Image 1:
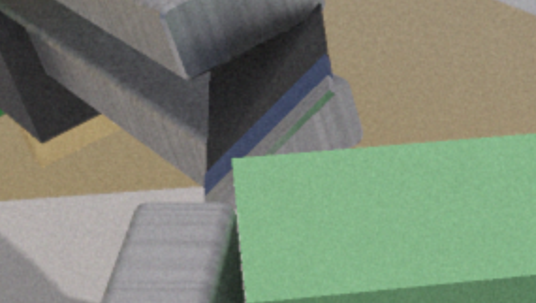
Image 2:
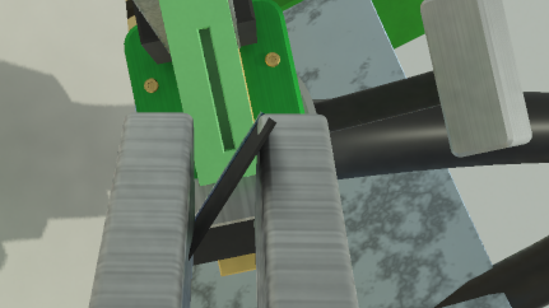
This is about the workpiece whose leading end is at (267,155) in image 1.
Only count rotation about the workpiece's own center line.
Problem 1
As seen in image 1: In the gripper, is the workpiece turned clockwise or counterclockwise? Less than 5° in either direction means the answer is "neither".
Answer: counterclockwise

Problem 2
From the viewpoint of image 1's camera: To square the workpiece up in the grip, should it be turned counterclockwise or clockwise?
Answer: clockwise

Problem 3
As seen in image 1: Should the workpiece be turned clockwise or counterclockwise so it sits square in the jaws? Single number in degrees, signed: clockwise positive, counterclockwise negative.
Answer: 31.7

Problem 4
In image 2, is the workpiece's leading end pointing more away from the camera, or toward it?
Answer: away

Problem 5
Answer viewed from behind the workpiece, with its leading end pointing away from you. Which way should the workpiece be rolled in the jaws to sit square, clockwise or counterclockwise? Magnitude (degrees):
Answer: counterclockwise, 31.7°
